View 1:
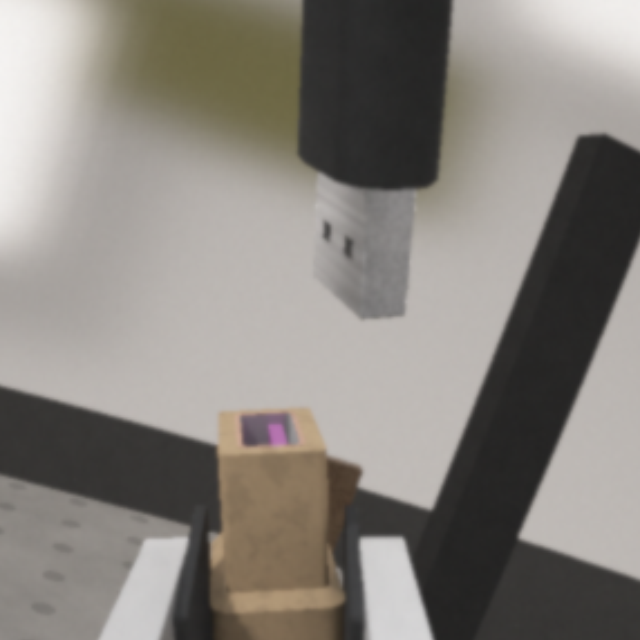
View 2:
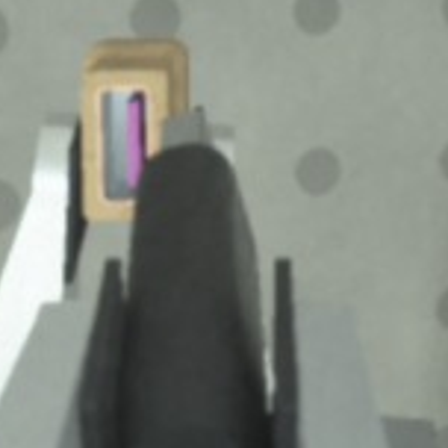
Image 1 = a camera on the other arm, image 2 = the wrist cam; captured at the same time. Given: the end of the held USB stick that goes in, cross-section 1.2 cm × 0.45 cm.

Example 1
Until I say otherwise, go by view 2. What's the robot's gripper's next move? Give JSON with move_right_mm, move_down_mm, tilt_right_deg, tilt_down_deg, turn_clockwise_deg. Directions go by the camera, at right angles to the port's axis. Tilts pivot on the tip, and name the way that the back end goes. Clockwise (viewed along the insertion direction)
{"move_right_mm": -8.6, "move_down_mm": 0.1, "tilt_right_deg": -2, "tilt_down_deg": -14, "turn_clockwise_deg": 15}
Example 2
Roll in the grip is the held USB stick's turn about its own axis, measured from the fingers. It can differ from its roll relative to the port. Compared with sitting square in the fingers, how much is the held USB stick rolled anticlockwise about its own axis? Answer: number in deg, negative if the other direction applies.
15
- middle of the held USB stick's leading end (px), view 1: x=357, y=296
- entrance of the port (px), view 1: x=268, y=428
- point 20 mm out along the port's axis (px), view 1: x=261, y=216
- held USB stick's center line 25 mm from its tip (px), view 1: x=373, y=26
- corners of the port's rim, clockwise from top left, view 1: x=239, y=415, x=290, y=412, x=301, y=444, x=242, y=447
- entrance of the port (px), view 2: x=124, y=145
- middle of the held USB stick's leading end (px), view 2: x=197, y=164
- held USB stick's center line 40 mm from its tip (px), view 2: x=197, y=388
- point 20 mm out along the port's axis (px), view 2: x=105, y=182
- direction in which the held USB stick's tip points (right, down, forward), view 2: [-0.04, -0.62, 0.78]
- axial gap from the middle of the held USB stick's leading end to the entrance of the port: 12.3 mm
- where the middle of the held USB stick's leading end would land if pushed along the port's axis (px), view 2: x=201, y=143
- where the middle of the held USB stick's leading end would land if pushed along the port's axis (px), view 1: x=358, y=424
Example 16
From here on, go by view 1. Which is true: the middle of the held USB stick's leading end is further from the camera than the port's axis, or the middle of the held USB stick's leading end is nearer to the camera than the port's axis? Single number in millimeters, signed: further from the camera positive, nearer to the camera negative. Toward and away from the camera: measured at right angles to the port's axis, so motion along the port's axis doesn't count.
0.9
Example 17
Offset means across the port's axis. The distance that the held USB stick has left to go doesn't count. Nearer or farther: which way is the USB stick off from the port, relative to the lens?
Farther
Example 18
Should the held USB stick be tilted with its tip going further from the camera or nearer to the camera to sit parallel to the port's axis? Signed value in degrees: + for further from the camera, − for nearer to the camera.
-13
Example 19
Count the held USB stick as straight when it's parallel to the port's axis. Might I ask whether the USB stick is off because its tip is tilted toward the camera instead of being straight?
No
